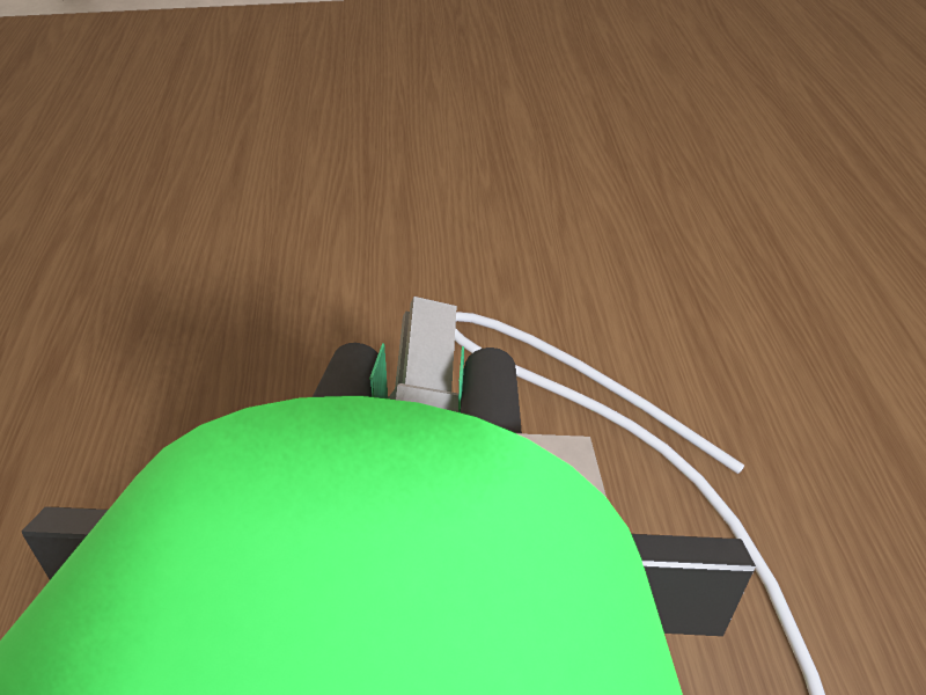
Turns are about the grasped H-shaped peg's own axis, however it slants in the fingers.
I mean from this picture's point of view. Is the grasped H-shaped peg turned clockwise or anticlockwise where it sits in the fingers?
clockwise

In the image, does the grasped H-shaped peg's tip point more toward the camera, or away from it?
away

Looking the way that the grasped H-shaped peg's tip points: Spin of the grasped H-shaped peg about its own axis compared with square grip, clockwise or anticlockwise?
clockwise

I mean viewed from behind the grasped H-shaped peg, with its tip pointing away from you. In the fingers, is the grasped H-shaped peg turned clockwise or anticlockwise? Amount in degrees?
21.1 deg clockwise

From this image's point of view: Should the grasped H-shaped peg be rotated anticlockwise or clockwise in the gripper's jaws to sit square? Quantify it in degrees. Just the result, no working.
21.1 deg anticlockwise
